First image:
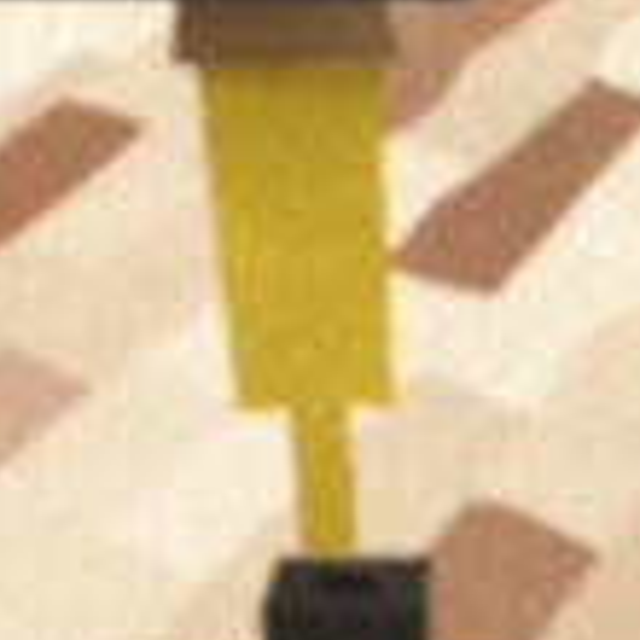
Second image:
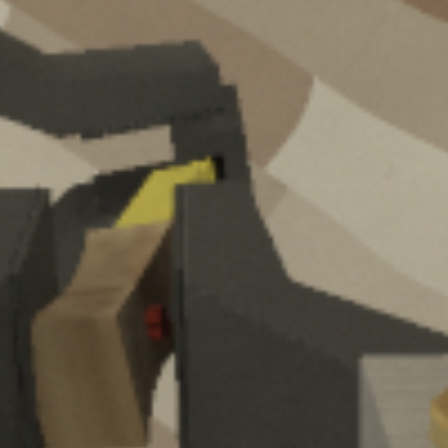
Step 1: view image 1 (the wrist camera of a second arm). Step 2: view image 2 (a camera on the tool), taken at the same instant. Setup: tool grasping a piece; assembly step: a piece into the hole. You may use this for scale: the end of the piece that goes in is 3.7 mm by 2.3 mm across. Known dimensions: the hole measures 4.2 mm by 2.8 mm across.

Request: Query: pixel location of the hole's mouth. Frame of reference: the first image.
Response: (348, 581)
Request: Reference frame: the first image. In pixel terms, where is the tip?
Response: (329, 542)
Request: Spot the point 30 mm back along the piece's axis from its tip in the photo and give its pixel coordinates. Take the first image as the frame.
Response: (291, 67)
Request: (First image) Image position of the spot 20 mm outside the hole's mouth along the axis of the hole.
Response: (338, 279)
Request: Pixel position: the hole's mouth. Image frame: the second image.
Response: (213, 173)
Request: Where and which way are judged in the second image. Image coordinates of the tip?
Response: (205, 174)
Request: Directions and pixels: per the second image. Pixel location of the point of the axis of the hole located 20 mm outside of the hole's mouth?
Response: (218, 231)
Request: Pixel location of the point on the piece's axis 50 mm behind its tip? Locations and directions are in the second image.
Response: (85, 379)
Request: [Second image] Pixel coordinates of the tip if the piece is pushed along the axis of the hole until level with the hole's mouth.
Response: (204, 166)
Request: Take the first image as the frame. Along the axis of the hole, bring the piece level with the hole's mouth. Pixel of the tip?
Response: (331, 587)
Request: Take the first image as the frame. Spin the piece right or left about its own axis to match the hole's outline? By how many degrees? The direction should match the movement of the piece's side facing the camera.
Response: Hard to tell from this view: probably between 15° left and 21° right. I'd look again from closer, or from another side.
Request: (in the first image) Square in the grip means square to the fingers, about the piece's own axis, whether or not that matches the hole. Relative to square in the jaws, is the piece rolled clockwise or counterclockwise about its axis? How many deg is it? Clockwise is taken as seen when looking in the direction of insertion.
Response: Can't tell exactly from this view: probably between 7° clockwise and 29° counterclockwise. I'd look again from closer, or from another side.
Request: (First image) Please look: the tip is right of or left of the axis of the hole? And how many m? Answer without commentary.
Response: left, 0.001 m
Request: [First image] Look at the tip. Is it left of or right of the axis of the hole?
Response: left
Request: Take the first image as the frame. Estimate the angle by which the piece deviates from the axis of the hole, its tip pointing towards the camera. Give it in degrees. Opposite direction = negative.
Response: -12
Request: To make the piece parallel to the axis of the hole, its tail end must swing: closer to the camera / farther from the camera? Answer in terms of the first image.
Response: farther
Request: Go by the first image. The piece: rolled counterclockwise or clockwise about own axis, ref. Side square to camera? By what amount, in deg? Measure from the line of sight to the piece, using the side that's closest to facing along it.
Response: Unclear from this view: probably between 17° clockwise and 31° counterclockwise. A closer look or another angle would help.
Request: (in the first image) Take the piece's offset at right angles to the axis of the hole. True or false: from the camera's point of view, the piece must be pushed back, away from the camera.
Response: True
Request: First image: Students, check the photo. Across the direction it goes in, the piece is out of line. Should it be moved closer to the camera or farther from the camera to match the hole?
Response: Farther
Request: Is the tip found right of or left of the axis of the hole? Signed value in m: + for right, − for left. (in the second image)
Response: -0.001
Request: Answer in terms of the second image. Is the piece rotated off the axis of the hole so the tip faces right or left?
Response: right
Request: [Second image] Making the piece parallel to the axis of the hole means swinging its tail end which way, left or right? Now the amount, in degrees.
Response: right, 12°
